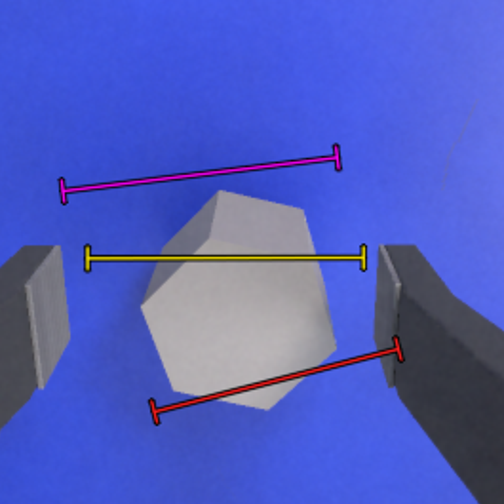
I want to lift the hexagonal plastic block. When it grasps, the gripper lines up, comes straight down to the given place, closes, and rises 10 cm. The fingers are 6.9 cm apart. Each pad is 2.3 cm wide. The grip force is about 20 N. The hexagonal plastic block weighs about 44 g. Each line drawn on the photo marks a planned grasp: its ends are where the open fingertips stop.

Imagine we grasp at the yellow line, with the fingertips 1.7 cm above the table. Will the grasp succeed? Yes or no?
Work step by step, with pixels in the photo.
Open fingertips: (87, 258) and (363, 257)
Way in: clear.
The fingers overlap it by 1.7 cm from their tips.
Width at the pads: 4.3 cm
Once gripped, the pads press on it about 10° from head-on.
Weight: about 44 g
Center of mass: (242, 293), 1.1 cm horizontally from the middle of where it's gripped
The pads can hold that.
Answer: Yes
